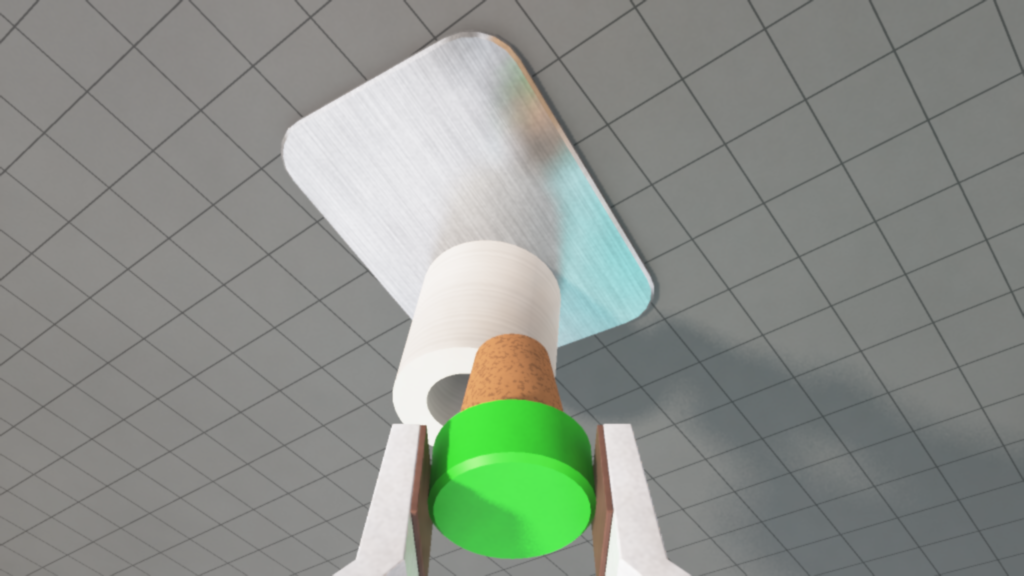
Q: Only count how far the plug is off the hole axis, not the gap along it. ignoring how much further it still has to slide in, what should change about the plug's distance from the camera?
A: make it farther
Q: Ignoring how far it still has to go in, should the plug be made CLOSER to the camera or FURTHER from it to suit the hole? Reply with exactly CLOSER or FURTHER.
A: FURTHER
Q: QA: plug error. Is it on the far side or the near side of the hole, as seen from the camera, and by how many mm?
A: Near side, 18.3 mm
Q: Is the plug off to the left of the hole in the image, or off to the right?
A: It's off to the right.
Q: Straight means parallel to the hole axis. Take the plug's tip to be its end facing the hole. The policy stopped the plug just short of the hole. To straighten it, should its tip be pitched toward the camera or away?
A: Its tip should be pitched toward the camera.
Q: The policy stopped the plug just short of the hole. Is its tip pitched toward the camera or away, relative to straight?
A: Its tip is pitched away from the camera.
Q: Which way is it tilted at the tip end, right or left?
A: left
